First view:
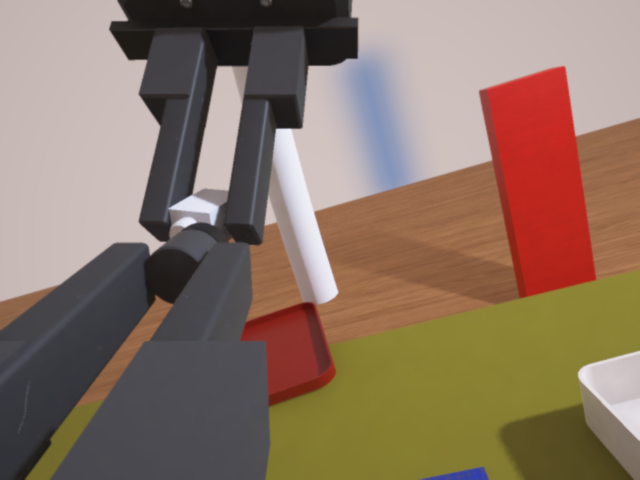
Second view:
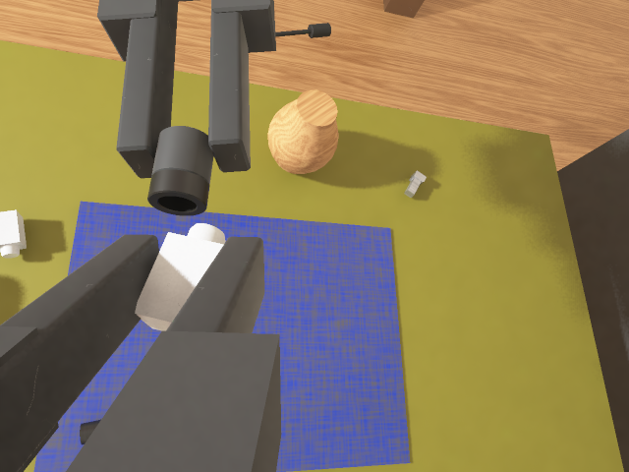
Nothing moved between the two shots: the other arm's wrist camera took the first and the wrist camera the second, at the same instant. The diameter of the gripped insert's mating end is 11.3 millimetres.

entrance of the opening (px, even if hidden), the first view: (204, 248)
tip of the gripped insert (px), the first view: (181, 238)
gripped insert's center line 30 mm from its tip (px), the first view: (222, 209)
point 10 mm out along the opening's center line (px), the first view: (213, 238)
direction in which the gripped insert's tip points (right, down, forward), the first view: [-0.30, 0.40, -0.87]
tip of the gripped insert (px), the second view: (209, 231)
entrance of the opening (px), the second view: (177, 204)
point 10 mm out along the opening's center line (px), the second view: (172, 233)
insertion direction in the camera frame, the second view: [0.03, -0.93, 0.37]
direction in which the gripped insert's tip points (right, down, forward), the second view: [0.24, -0.87, 0.44]
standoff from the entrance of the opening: 9 mm
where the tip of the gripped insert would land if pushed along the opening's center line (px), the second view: (212, 205)
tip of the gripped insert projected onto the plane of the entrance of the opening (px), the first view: (170, 246)
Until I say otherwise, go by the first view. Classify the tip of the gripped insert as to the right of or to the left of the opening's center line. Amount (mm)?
left, 11 mm
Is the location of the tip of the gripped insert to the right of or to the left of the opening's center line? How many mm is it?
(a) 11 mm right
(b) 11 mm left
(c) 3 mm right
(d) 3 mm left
b
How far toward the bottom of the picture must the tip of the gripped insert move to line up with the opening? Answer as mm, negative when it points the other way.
0
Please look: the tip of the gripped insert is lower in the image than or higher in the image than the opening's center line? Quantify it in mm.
0 mm
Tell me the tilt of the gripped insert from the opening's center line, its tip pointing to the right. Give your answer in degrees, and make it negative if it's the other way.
-12
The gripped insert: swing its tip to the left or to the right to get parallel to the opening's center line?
right
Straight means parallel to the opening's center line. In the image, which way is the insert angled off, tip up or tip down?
Tip down
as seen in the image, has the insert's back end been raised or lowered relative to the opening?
it's been raised.
